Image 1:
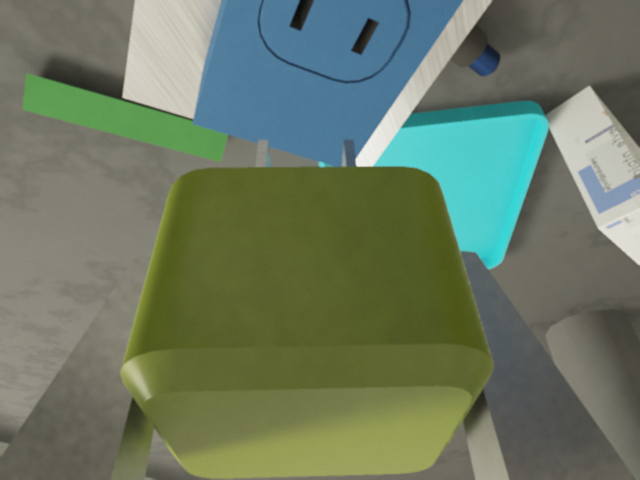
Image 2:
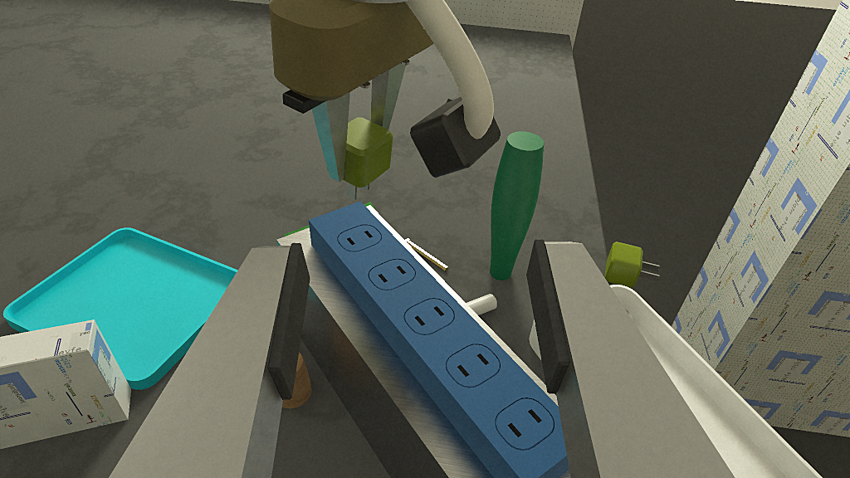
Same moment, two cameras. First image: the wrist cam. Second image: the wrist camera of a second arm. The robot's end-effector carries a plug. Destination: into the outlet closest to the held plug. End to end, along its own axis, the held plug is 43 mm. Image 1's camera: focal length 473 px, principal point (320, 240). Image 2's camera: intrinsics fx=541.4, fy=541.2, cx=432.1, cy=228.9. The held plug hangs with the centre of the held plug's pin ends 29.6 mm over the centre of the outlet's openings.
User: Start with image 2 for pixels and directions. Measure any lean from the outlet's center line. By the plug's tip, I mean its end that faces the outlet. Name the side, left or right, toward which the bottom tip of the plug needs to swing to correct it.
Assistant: right

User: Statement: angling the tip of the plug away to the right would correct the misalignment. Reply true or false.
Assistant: true

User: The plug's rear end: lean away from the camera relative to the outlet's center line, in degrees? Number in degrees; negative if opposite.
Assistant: -3

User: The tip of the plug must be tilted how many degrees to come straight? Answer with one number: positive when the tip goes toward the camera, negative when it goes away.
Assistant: +3°

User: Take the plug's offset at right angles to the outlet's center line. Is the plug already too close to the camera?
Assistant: No

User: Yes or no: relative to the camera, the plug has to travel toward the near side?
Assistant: Yes

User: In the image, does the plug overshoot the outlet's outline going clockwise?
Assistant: No.

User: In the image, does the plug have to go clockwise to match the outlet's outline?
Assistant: Yes.
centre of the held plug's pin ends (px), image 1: (306, 155)
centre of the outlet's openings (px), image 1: (334, 24)
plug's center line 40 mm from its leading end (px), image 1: (309, 411)
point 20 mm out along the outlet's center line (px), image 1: (340, 91)
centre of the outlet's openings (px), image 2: (359, 237)
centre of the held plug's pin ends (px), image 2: (357, 193)
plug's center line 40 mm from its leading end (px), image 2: (360, 137)
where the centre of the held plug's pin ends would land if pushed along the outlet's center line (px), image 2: (359, 230)
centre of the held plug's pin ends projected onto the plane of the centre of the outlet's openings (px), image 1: (303, 47)
